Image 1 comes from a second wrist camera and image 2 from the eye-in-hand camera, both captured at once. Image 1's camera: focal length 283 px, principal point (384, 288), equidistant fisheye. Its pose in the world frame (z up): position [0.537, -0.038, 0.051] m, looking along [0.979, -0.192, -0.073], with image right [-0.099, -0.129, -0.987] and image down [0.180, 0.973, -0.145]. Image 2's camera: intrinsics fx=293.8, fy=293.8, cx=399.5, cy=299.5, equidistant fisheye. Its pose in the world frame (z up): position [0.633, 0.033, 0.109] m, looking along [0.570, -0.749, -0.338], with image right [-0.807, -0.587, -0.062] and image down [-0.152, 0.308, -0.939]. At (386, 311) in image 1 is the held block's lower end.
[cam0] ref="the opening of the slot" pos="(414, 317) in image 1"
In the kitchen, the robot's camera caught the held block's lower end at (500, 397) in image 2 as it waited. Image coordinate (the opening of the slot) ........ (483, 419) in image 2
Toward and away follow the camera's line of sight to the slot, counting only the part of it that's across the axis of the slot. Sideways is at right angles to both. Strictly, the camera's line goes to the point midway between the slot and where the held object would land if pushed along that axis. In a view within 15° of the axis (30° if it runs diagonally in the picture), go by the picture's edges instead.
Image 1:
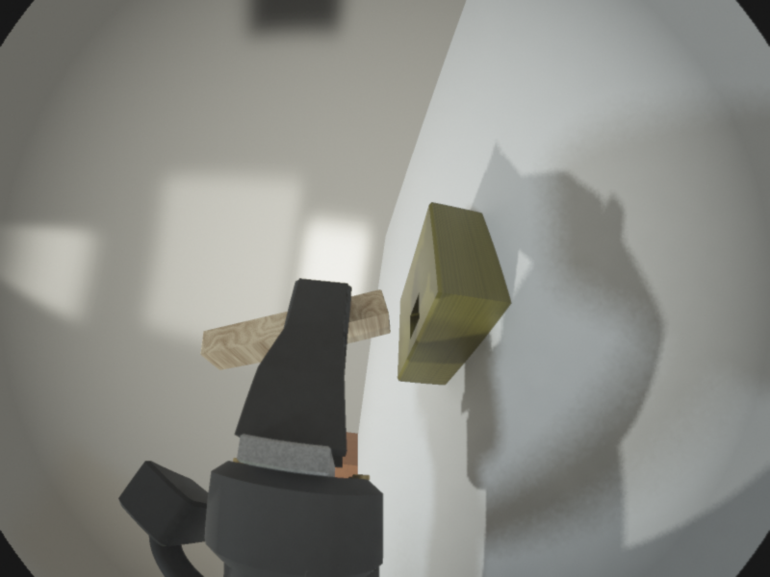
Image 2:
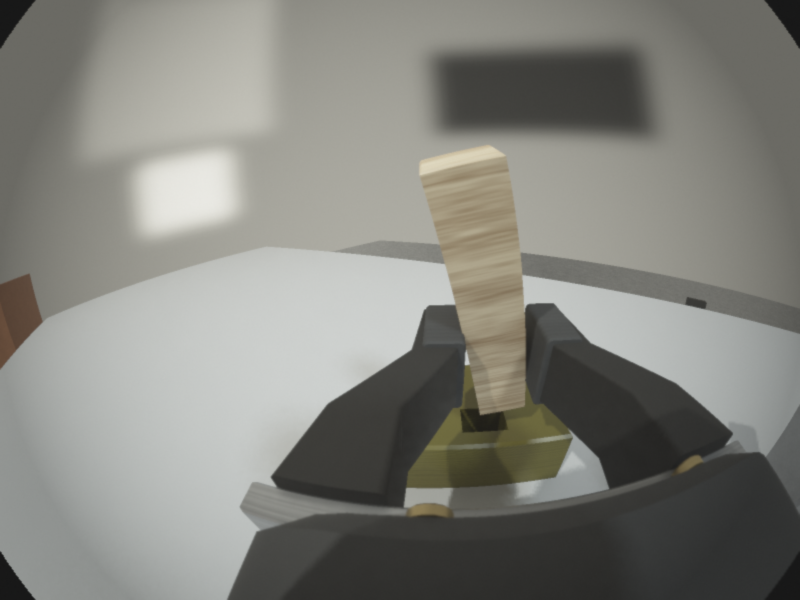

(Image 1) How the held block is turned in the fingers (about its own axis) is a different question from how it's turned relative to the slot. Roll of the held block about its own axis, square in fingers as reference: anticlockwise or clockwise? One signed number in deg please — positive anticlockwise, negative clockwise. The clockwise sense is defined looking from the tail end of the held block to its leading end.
2
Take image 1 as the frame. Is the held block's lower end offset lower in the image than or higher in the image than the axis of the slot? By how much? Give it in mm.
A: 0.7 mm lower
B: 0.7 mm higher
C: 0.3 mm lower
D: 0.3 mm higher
B
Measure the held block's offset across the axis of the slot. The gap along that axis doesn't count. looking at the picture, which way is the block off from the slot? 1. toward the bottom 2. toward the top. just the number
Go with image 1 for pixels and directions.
2
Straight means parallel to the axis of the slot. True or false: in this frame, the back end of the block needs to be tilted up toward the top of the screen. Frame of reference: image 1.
True
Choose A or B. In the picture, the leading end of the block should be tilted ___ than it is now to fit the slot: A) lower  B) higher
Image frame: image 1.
A
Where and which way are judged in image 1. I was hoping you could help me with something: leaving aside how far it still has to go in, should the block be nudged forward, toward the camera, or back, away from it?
back
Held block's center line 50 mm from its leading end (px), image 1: (273, 338)
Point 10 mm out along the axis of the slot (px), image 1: (392, 314)
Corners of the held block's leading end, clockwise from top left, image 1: (382, 290), (388, 312), (390, 331), (384, 311)
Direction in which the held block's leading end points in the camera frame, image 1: [0.97, -0.23, 0.10]
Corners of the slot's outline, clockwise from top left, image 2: (459, 409), (501, 406), (508, 429), (462, 432)
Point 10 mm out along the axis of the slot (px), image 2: (485, 400)
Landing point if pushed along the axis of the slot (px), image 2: (495, 423)
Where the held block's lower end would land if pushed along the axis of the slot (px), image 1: (416, 315)
